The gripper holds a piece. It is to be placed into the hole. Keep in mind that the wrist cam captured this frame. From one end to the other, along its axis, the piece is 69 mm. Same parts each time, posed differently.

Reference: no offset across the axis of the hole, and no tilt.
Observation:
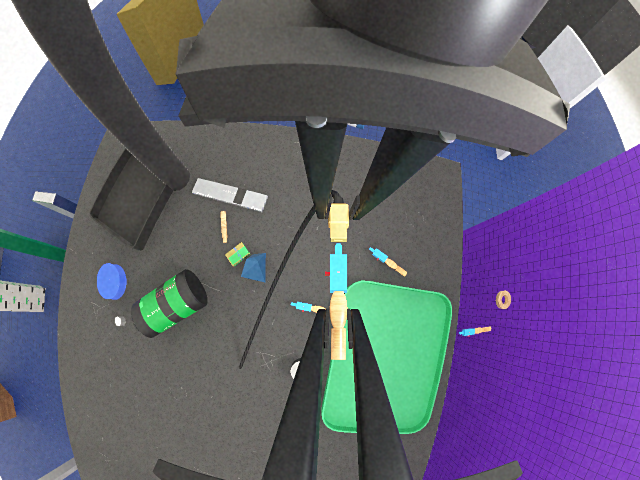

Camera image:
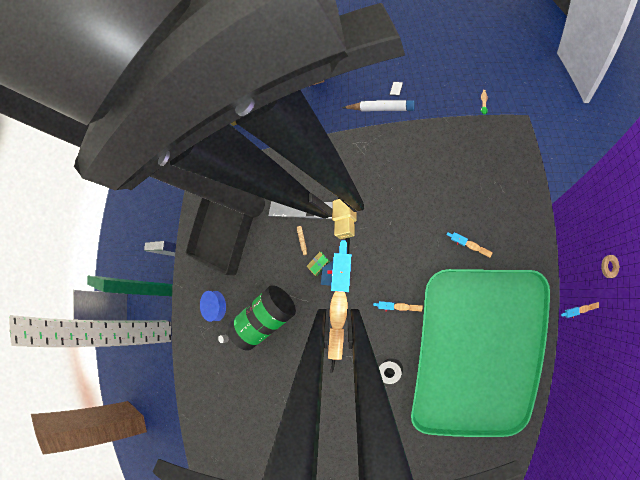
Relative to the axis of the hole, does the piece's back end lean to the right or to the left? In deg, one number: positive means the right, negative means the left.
-4

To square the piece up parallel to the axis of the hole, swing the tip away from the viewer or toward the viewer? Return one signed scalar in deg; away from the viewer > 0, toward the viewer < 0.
10

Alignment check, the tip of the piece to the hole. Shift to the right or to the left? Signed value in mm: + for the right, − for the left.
1
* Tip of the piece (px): (343, 240)
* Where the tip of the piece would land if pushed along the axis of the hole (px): (343, 236)
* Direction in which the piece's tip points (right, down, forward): [0.08, -0.98, 0.20]
